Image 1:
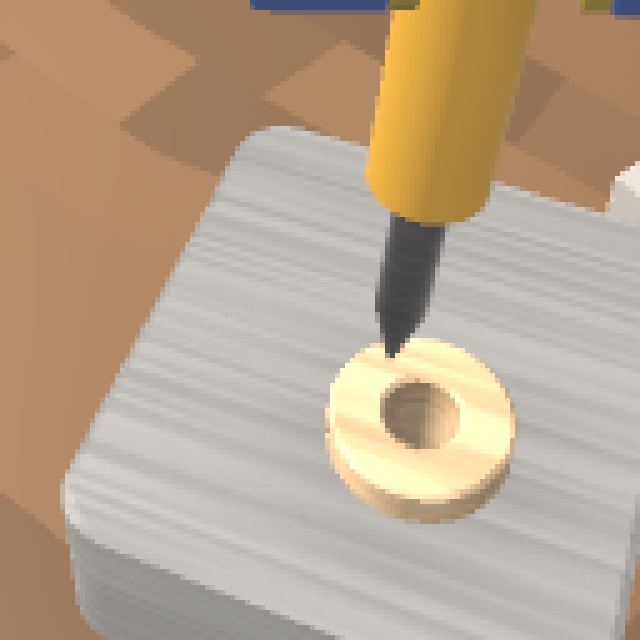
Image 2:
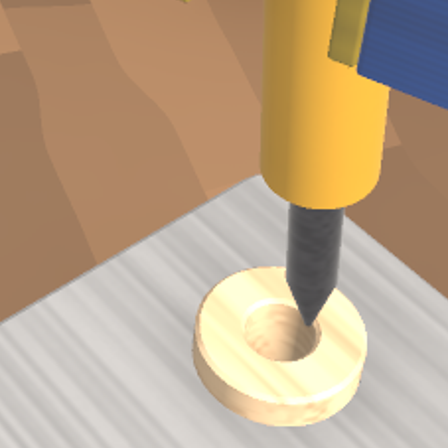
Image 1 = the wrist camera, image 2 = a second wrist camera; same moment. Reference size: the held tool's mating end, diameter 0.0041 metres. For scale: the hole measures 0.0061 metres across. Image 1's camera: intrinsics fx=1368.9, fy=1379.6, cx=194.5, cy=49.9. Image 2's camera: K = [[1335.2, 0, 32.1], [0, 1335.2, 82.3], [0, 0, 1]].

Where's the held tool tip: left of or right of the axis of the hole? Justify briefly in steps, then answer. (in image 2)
Leading end at (308, 323), hole at (280, 329)
Gap along the axis ≈ 4.7 mm
Pushed straight in, it lands at (301, 357)
Its miss has a component of 25.6 px right
Scale that way ≈ 12.0 px/mm
Offset = 25.6 / 12.0 = 2.1 mm
Answer: right
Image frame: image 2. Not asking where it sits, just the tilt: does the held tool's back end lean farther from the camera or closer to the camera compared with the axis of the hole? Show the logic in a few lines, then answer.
If it were straight, the held tool would be seen about 39° from end-on
It's seen about 37° from end-on
Its back end leans 39 - 37 = 2° closer to the camera, so its leading end points farther from the camera
Answer: closer
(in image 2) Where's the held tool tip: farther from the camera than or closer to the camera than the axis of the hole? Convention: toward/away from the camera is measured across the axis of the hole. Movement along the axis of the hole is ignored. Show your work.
Image 2: leading end at (308, 323), hole at (280, 329)
Image 1: leading end at (390, 356), hole at (422, 412)
Let g be the gap along the axis, d the offset away from image 2's camera, and s the offset to the right in image 2
s ≈ 2.1 mm
In image 2 it looks 0.9 mm out along the axis: 0.62 g + 0.78 d - 0.01 s = 0.9
In image 1 it looks 3.5 mm out along the axis: 0.56 g - 0.72 d - 0.42 s = 3.5
Solving: g = 4.6 mm, d = -2.5 mm
Answer: closer
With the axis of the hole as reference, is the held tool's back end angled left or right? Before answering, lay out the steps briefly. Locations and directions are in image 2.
Leading end at (308, 323)
30 mm back along its center line: (327, 52)
If it were straight, that would be at (363, 46)
The difference has a component of 34.4 px left
At about 15.28 px/mm, that's 34.4 / 15.28 = 2.3 mm
Its back end leans asin(2.3 / 30) = 4° that way, so its leading end points right
Answer: left
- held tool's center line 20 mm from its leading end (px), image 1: (430, 168)
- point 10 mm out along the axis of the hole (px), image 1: (435, 335)
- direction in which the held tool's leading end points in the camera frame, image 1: [-0.05, 0.78, 0.63]
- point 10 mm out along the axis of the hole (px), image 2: (294, 253)
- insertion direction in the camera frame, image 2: [0.02, 0.74, 0.67]
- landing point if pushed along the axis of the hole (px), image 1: (385, 391)
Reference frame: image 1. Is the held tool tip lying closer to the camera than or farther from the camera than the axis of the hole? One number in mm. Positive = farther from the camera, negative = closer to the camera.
1.2
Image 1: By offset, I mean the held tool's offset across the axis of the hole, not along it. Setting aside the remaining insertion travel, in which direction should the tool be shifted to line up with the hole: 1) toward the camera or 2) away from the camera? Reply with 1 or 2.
1
